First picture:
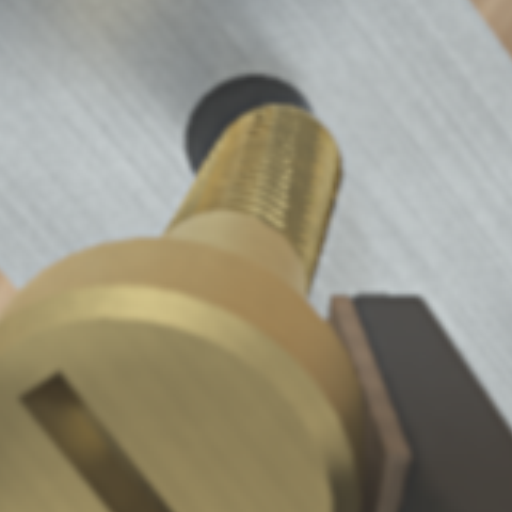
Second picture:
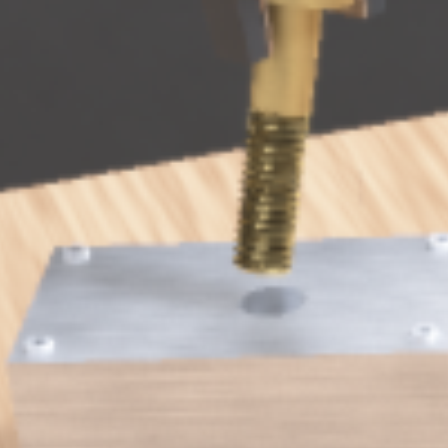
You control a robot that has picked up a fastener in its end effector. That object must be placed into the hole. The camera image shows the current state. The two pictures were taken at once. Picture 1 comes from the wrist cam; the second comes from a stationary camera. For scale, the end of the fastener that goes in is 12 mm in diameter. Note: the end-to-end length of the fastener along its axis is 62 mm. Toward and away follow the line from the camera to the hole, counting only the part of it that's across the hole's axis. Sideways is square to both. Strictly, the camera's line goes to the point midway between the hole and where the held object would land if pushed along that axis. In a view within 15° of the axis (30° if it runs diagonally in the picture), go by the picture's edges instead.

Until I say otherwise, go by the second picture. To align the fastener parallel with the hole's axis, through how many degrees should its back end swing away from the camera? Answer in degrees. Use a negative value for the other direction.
-8

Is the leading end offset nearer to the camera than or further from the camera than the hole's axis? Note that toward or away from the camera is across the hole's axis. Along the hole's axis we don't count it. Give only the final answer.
nearer

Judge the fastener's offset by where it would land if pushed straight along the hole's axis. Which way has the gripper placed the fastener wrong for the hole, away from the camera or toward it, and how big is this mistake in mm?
Toward the camera, 1.0 mm.
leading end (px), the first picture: (279, 166)
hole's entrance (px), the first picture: (251, 139)
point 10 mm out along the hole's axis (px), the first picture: (264, 172)
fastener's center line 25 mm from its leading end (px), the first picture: (238, 258)
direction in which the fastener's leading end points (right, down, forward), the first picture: [0.28, -0.38, 0.88]
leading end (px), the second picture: (261, 267)
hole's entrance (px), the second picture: (272, 301)
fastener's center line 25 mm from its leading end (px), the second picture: (276, 140)
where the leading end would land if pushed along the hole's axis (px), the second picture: (266, 304)
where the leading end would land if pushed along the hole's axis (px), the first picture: (267, 140)

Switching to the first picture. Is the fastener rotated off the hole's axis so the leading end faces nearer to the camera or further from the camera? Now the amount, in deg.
8 deg further

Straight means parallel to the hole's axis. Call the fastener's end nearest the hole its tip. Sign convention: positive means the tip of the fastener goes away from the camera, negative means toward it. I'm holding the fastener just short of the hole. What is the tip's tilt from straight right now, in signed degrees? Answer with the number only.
8
